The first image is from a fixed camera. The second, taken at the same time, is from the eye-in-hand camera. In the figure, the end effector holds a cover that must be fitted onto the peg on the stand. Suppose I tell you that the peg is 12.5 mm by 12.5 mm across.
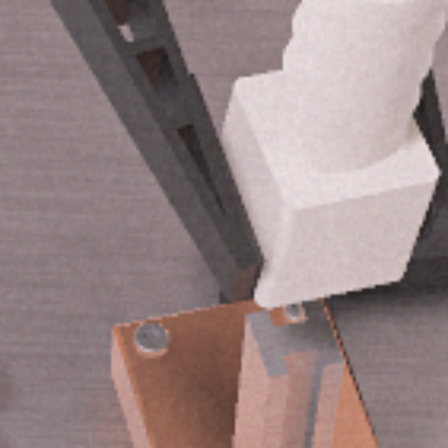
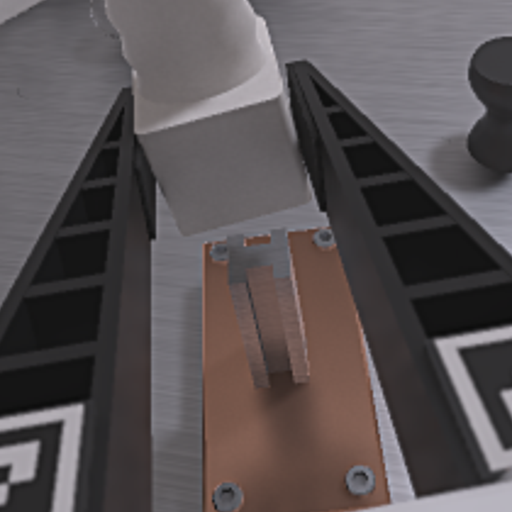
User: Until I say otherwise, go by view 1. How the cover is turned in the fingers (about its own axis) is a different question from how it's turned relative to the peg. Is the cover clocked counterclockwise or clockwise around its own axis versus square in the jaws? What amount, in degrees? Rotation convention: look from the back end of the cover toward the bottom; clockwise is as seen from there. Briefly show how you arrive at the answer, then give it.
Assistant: Across its bottom, its midline runs from [231, 247] to [377, 216]
Square in the fingers, that would run from [231, 247] to [377, 216]
So it's rolled about 0°
So: 0°
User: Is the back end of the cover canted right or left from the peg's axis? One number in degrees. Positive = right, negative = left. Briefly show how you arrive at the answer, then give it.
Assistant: Bottom at [305, 232]
30 mm back along its center line: [344, 104]
If it were straight, that would be at [321, 101]
The difference has a component of 22.9 px right
At about 7.06 px/mm, that's 22.9 / 7.06 = 3.2 mm
Its back end leans asin(3.2 / 30) = 6° that way, so its bottom points left
So: 6
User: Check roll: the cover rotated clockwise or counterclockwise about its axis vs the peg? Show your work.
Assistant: Across its bottom, its midline runs from [231, 247] to [377, 216]
Matched to the peg, that would run from [229, 242] to [379, 222]
So it's rolled about 5° counterclockwise
So: counterclockwise
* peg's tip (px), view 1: [295, 337]
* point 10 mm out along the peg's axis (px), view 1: [300, 300]
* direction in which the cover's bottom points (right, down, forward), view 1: [-0.15, 0.49, 0.86]
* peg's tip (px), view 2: [258, 255]
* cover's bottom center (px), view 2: [239, 174]
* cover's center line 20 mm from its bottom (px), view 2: [209, 91]
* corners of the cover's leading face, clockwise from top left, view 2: [173, 149], [292, 116], [314, 203], [180, 239]
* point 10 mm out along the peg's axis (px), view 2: [251, 223]
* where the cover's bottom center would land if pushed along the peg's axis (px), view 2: [258, 261]
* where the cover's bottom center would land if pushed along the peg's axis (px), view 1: [292, 330]
